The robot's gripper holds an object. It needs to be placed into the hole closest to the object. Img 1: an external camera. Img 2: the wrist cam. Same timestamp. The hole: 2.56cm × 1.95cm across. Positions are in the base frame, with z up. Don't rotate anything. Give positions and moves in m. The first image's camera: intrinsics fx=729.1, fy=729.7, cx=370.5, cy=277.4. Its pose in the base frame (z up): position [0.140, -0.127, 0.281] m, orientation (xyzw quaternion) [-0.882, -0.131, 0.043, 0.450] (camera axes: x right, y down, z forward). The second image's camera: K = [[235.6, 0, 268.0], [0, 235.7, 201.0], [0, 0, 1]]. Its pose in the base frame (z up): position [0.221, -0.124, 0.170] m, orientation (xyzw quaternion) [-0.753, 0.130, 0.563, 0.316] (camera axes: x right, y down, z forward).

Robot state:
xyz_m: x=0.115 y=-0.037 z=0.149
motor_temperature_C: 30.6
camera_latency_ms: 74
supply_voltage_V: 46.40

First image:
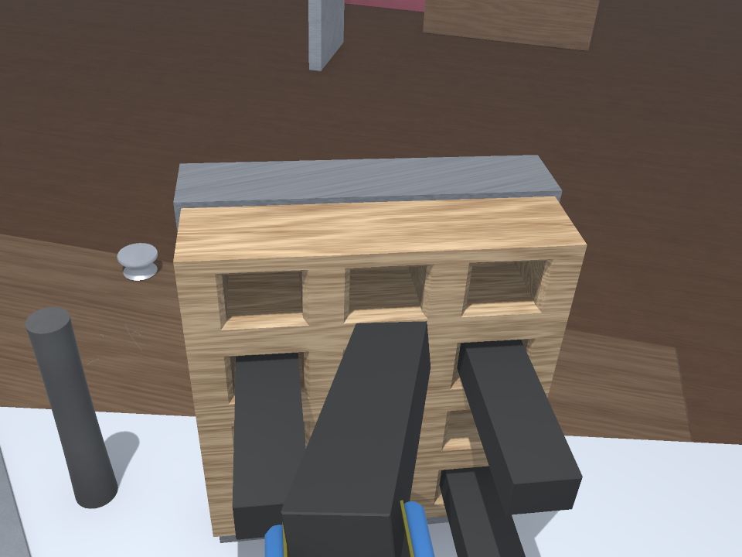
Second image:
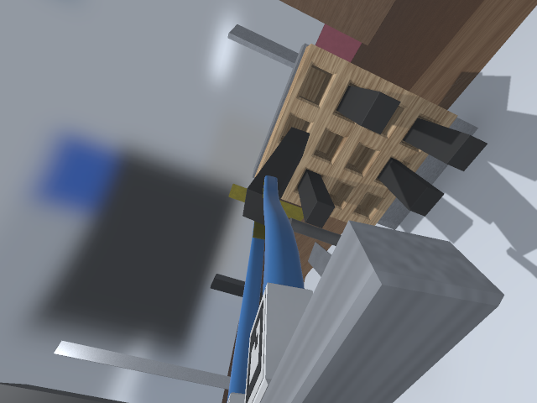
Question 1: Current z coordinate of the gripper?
0.149
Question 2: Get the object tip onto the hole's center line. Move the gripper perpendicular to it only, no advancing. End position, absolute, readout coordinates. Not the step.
x=0.117 y=-0.036 z=0.150
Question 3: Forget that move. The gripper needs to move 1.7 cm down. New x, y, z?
x=0.115 y=-0.037 z=0.132
